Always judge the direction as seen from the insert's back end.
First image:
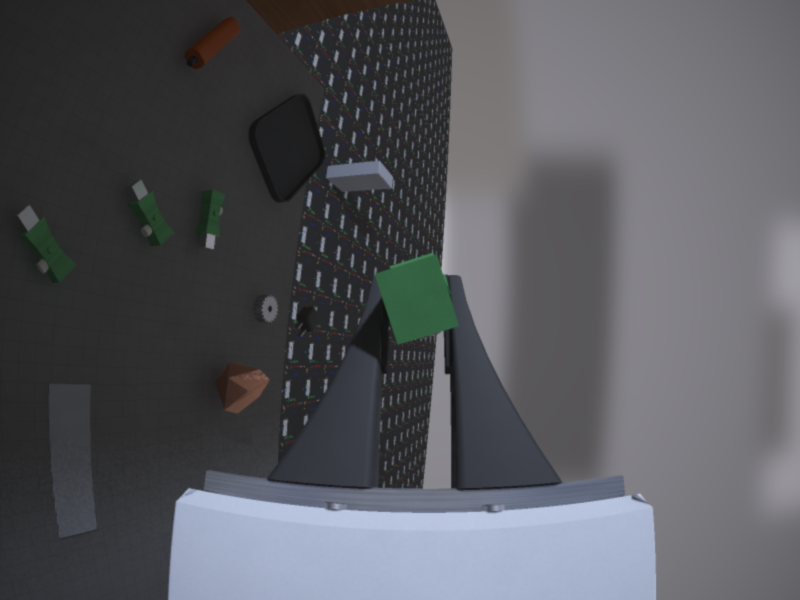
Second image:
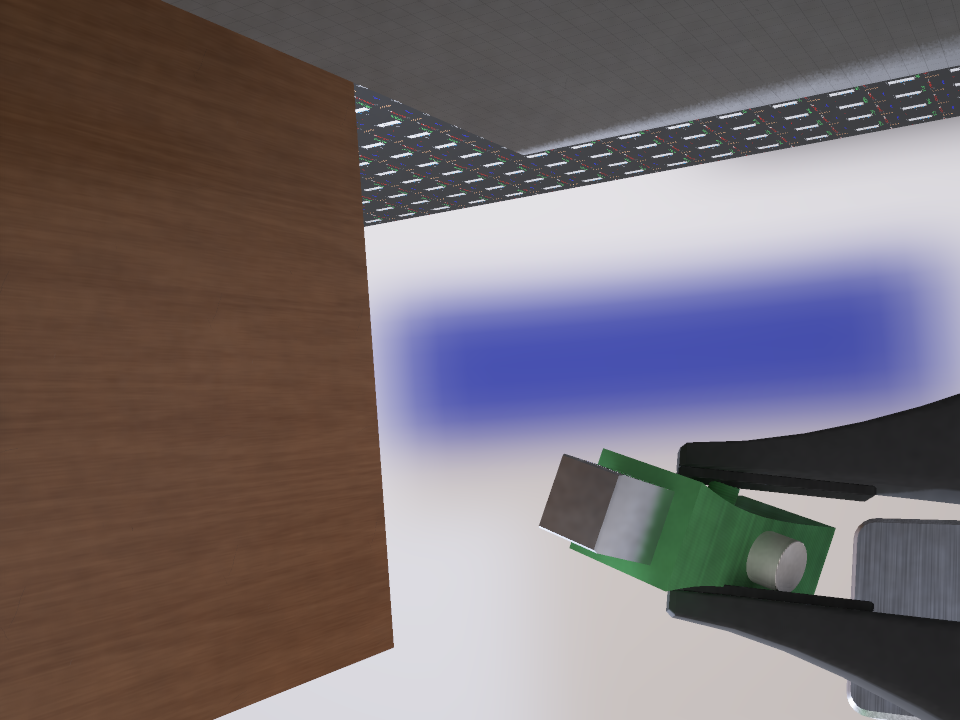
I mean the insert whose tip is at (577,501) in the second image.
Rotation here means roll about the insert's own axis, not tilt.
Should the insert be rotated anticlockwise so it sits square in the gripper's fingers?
no

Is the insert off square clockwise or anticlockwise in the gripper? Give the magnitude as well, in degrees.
anticlockwise, 18°
